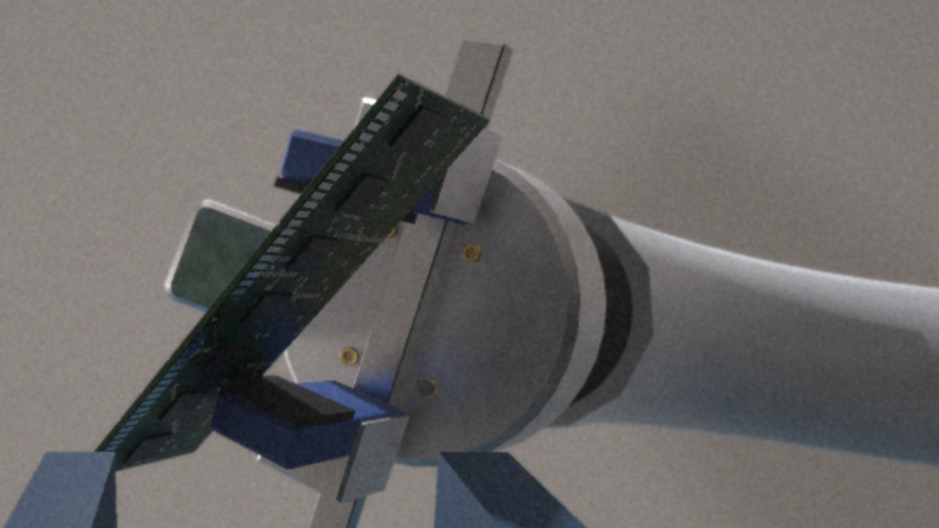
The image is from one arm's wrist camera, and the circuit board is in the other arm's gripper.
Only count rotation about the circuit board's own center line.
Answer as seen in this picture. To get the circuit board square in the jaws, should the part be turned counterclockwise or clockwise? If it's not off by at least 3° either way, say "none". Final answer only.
counterclockwise

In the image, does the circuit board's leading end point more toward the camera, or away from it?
toward

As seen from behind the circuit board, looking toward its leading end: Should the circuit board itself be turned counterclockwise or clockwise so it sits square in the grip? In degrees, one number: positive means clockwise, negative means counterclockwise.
27

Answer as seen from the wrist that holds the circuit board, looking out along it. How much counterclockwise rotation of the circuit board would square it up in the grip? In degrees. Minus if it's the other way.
-27
